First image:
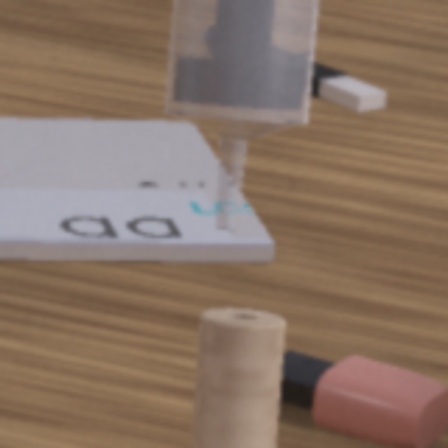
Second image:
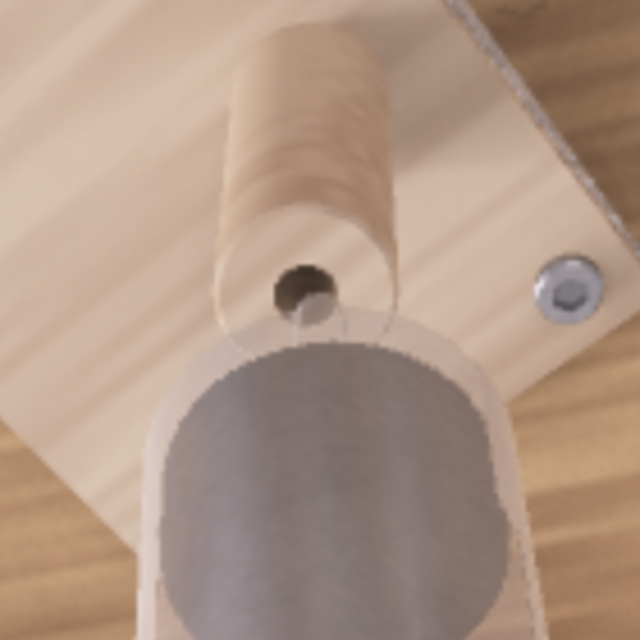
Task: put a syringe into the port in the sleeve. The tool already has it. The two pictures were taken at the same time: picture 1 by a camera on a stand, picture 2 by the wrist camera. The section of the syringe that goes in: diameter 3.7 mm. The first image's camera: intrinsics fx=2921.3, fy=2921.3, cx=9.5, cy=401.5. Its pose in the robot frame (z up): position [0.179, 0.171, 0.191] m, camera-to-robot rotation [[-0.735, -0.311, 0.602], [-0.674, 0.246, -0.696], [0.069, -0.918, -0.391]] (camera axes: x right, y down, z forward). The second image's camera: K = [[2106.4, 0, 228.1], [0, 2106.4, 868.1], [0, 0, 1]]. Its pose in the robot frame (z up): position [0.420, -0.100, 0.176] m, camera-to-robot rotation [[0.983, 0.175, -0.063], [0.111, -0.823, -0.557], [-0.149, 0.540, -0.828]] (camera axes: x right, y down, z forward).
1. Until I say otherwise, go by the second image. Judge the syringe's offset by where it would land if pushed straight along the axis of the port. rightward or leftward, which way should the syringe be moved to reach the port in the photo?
leftward
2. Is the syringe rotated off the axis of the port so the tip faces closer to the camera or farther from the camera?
closer
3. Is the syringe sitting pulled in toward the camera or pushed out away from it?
Pulled in toward the camera, 5.0 mm.
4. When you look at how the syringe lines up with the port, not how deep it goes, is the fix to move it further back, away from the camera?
Yes
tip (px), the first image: (225, 229)
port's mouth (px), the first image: (242, 316)
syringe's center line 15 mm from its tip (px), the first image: (235, 122)
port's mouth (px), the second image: (306, 295)
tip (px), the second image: (320, 315)
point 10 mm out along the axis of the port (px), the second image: (304, 368)
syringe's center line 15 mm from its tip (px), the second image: (329, 463)
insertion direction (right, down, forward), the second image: [0.04, -0.65, 0.76]
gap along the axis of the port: 13.1 mm
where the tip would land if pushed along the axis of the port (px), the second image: (321, 222)
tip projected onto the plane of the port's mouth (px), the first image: (219, 320)
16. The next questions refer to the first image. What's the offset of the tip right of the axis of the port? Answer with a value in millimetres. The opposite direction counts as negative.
-3.3
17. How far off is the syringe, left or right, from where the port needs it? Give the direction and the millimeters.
3.3 mm left
